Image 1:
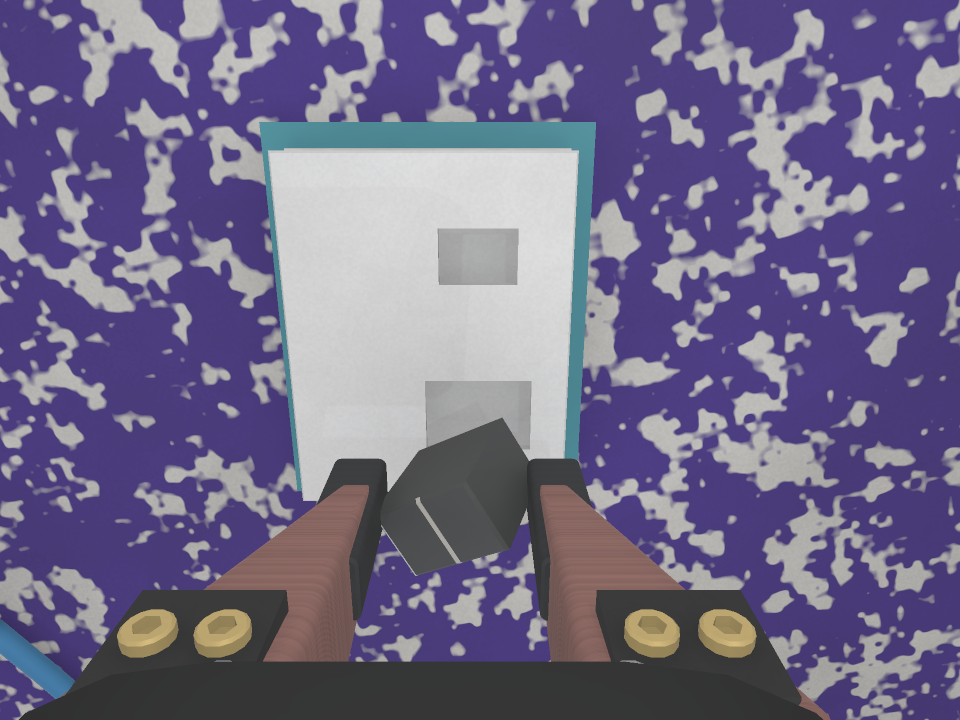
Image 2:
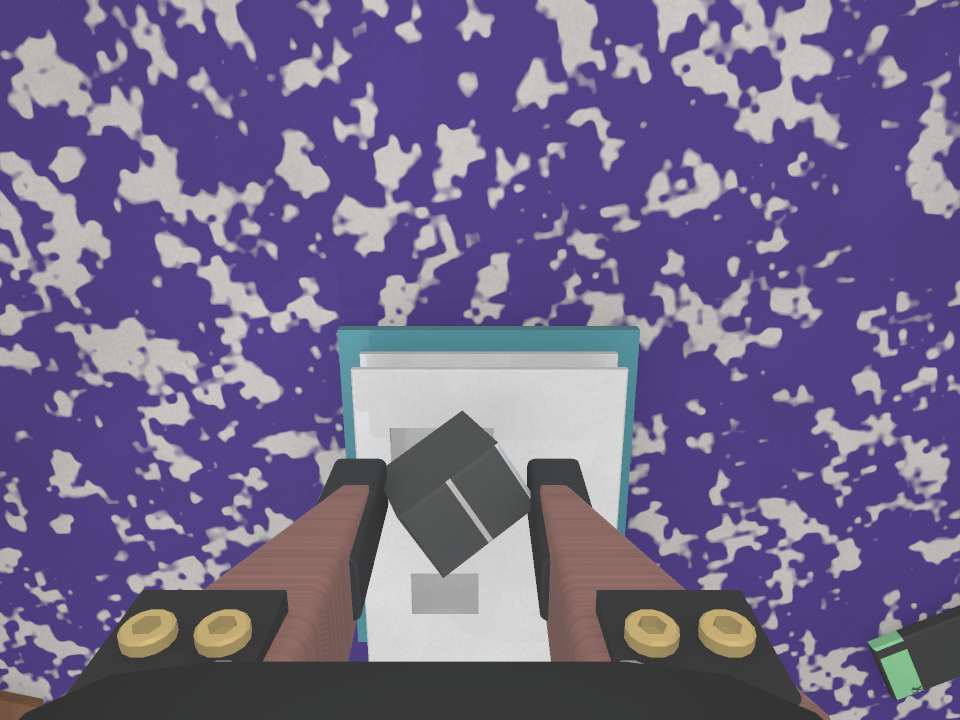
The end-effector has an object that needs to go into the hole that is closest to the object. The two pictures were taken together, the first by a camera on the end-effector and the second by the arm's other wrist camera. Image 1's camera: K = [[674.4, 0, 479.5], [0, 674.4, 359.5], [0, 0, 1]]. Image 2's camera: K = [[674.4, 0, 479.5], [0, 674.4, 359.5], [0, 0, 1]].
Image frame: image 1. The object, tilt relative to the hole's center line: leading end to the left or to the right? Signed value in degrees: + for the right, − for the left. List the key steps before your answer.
Leading end at [478, 462]
20 mm back along its center line: [444, 521]
If it were straight, that would be at [478, 514]
The difference has a component of 34.0 px to the left
At about 5.47 px/mm, that's 34.0 / 5.47 = 6.2 mm
Its tail end leans asin(6.2 / 20) = 18° that way, so its leading end points to the right
So: +18

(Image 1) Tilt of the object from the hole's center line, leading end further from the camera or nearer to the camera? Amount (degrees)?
Nearer, 6°

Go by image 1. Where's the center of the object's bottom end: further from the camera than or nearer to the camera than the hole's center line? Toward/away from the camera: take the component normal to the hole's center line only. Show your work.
Image 1: leading end at [478, 462], hole at [478, 415]
Image 2: leading end at [438, 467], hole at [442, 461]
Let g be the gap along the axis, d the offset away from image 1's camera, and s the offset to the right in image 1
s ≈ 0.1 mm
In image 1 it looks 9.7 mm out along the axis: 0.41 g + 0.91 d = 9.7
In image 2 it looks 1.4 mm out along the axis: 0.45 g - 0.89 d + 0.11 s = 1.4
Solving: g = 12.8 mm, d = 4.9 mm
So: Further

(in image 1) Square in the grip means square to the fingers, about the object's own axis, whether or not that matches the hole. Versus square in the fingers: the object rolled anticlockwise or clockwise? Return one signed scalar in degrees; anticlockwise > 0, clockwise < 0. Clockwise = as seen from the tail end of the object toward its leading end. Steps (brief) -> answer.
Across its leading end, its midline runs from [461, 435] to [495, 488]
Square in the fingers, that would run from [478, 433] to [478, 489]
So it's rolled about 32° anticlockwise
So: +32

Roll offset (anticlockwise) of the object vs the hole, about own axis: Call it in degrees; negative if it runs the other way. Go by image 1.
+31

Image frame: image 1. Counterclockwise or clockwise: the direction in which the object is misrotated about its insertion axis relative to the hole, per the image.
counterclockwise
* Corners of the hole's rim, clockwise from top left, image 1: [424, 380], [531, 380], [529, 449], [426, 449]
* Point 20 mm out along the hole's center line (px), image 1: [478, 457]
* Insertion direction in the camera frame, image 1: [0.00, -0.34, 0.94]
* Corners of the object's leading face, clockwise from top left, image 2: [379, 472], [460, 413], [493, 463], [415, 521]
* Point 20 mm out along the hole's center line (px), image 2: [437, 505]
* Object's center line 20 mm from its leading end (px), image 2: [465, 504]
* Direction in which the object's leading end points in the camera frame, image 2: [-0.31, -0.19, 0.93]
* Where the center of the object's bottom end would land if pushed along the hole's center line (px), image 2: [441, 442]
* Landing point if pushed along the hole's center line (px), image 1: [478, 435]

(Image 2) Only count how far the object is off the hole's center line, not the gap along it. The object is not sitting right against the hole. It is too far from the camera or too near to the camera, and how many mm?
Too near to the camera, by 4.8 mm.

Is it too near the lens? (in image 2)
Yes
